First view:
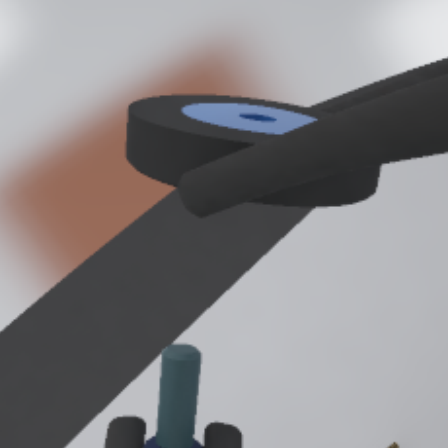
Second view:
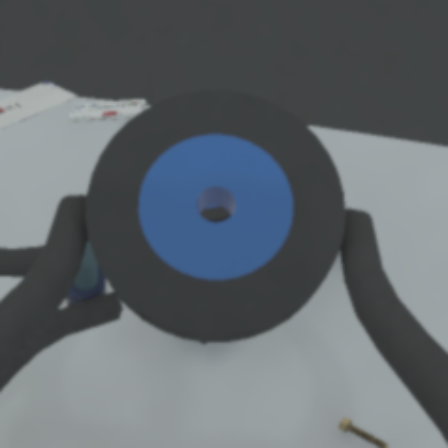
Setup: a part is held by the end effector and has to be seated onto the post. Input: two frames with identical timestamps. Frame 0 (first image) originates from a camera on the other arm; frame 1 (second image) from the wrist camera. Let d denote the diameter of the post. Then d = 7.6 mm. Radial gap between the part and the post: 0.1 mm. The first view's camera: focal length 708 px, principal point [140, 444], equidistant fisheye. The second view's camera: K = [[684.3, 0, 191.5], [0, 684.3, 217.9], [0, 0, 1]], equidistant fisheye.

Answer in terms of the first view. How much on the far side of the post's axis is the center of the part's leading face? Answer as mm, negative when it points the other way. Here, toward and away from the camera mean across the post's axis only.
27.2
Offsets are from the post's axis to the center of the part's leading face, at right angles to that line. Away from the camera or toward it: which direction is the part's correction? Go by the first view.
Toward the camera.
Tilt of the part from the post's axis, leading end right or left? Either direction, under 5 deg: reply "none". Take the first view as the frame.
none
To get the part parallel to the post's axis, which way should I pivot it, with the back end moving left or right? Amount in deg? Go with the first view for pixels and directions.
Left, 1 deg
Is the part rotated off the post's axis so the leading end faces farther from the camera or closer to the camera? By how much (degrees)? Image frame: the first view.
Farther, 9 deg
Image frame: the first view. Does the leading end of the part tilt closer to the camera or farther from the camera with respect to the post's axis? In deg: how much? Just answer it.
Farther, 9 deg
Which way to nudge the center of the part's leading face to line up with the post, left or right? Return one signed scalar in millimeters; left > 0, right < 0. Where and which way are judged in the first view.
10.5
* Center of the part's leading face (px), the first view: [251, 167]
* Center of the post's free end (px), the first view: [182, 348]
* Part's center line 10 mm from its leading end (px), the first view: [257, 122]
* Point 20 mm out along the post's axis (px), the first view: [190, 244]
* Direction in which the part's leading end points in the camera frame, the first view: [-0.06, 0.79, 0.61]
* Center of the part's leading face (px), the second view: [215, 222]
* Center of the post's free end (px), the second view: [83, 253]
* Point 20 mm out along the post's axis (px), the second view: [82, 224]
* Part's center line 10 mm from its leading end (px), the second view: [215, 206]
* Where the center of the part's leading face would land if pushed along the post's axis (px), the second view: [195, 269]
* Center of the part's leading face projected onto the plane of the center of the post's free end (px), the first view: [237, 311]
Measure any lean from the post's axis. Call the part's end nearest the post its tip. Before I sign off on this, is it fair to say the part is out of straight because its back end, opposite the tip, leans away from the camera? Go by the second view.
No
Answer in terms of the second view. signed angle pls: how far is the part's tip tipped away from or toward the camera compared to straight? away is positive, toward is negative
+5°
